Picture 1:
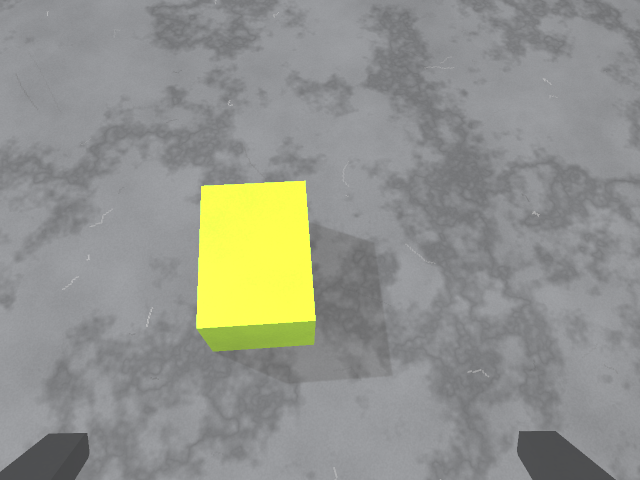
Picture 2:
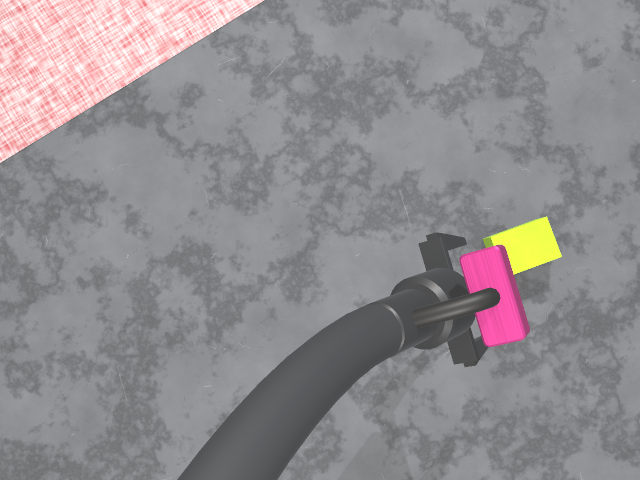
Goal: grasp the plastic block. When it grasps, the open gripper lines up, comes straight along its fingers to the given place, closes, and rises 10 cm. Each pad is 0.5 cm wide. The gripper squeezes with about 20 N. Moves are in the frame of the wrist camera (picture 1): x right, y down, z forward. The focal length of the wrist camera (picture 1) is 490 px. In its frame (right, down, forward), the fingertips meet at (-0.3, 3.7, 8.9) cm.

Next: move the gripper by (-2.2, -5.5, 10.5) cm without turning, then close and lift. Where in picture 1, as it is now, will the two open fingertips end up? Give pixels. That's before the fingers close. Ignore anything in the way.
(158, 193) and (356, 195)

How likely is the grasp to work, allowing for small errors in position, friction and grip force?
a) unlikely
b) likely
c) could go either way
c
